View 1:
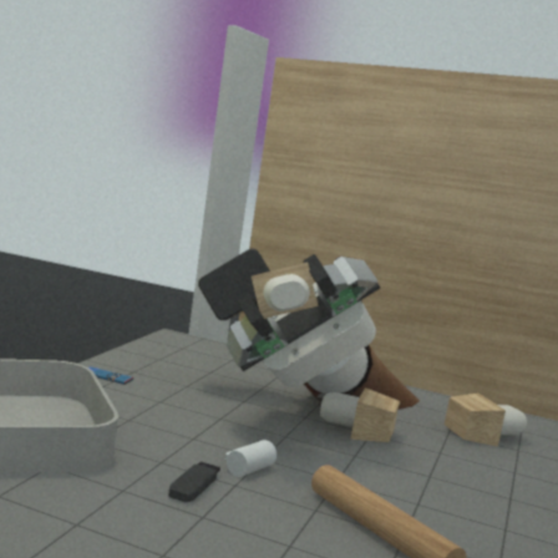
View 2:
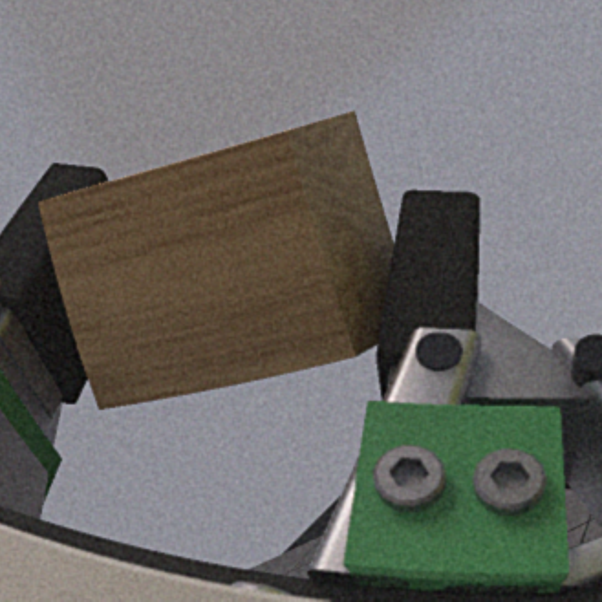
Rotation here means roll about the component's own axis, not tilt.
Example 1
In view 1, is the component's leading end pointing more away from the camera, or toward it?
toward
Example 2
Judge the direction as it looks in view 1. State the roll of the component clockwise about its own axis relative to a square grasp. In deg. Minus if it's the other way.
+19
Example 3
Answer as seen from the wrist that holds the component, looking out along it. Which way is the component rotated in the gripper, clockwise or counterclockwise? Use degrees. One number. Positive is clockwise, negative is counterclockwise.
-19
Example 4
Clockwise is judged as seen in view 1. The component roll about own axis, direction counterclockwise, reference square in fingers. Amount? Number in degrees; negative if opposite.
-19
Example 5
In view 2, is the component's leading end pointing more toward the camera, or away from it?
away
